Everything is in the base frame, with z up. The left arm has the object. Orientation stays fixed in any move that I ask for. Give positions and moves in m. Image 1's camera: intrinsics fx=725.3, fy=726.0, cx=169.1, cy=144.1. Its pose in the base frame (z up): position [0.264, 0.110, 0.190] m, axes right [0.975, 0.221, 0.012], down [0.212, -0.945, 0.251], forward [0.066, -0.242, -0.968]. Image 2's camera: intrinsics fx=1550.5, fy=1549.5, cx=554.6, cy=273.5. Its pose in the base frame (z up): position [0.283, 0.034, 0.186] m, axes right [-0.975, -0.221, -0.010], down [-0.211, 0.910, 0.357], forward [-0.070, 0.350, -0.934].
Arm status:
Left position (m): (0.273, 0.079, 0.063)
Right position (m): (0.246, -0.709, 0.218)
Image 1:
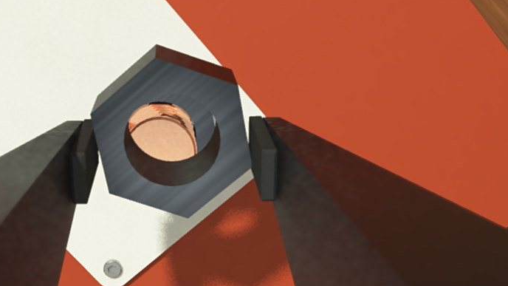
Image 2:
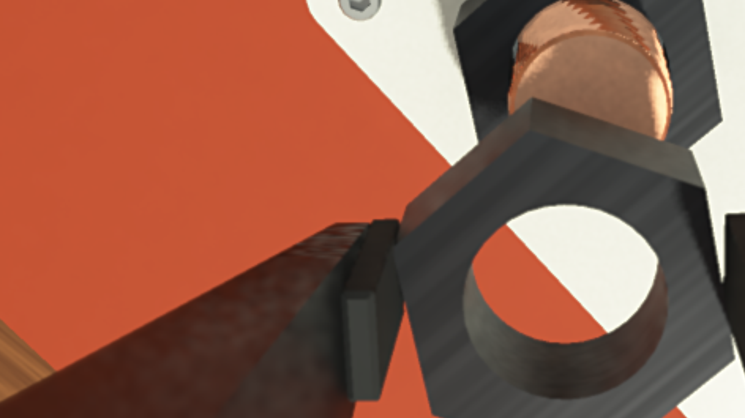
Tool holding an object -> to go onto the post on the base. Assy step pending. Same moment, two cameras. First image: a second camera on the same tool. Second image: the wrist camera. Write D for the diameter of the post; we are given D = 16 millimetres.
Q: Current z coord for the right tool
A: 0.218 m
